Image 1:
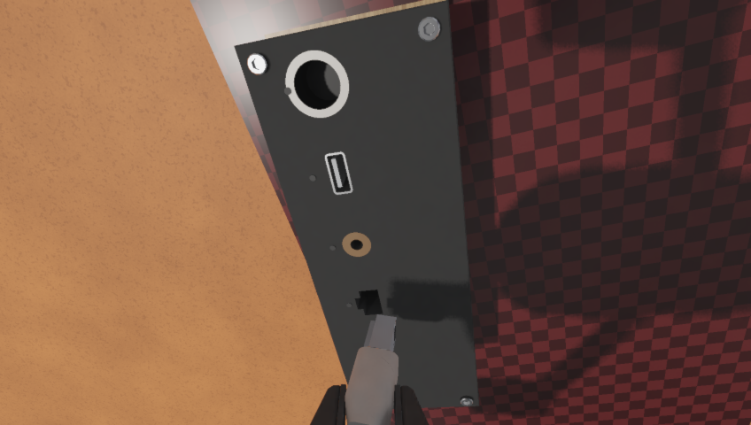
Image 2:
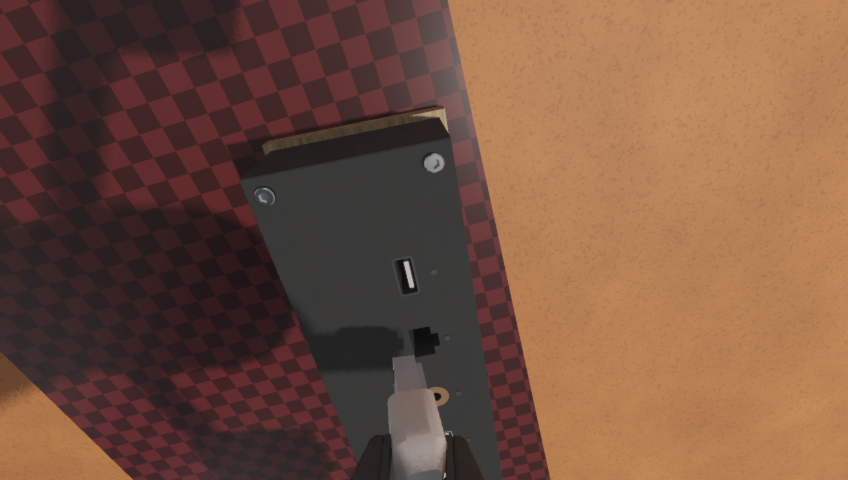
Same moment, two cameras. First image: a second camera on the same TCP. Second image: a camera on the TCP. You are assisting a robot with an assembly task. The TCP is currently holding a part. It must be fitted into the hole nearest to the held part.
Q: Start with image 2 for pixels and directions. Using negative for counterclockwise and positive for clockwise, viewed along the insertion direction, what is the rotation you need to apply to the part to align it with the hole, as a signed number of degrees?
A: -11°

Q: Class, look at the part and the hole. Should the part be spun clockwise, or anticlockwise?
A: anticlockwise

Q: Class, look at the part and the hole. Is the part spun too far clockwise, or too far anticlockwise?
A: clockwise

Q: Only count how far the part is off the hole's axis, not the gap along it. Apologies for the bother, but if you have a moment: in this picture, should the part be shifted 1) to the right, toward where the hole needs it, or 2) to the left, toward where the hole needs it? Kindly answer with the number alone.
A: 1

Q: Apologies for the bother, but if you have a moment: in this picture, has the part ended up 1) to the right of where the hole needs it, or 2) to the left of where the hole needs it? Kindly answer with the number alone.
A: 2

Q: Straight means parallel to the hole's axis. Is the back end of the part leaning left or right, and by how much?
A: Right, 7°
